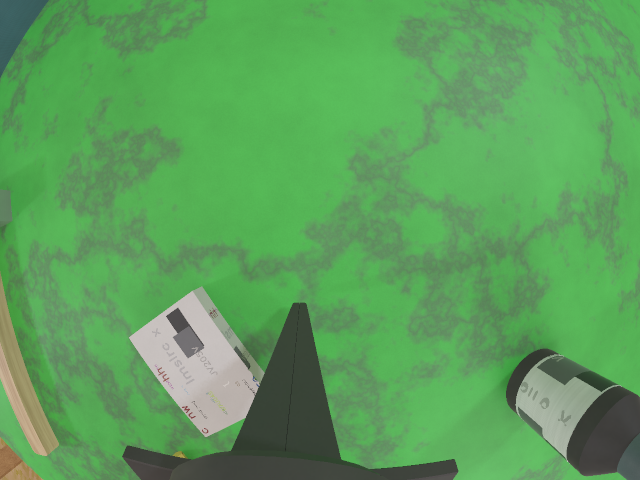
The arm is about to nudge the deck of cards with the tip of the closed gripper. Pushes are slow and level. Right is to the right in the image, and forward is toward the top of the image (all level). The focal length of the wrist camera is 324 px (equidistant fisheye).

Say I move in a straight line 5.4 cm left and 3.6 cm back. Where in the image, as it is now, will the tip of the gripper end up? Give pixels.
(214, 358)

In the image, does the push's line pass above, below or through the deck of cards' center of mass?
Through it

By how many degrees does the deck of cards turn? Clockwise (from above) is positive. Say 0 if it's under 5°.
0

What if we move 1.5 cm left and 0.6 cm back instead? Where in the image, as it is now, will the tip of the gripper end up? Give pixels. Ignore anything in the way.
(274, 314)
